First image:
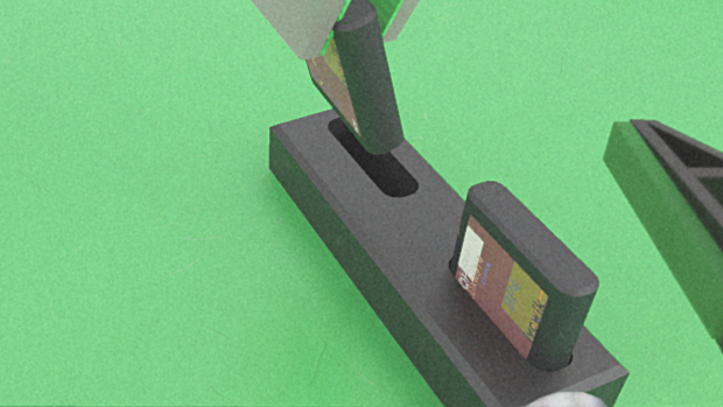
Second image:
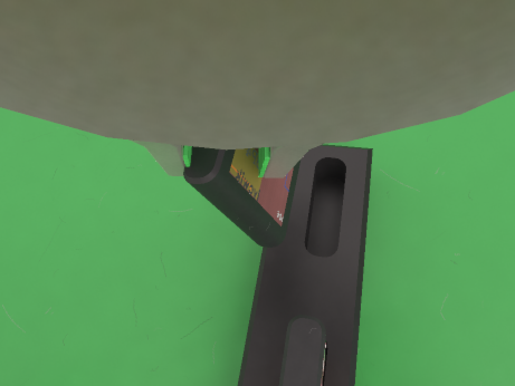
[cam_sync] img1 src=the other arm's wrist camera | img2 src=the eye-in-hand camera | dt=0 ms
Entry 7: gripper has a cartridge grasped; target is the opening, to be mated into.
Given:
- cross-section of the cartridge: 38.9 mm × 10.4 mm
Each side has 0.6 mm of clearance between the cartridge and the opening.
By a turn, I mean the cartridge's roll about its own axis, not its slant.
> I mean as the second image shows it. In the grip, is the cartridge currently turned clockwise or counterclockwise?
Clockwise
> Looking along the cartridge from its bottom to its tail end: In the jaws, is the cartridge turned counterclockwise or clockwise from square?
Counterclockwise
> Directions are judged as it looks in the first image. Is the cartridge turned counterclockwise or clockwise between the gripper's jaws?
Clockwise
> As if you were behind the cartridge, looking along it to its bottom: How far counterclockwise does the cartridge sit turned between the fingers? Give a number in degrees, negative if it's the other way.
-15.0
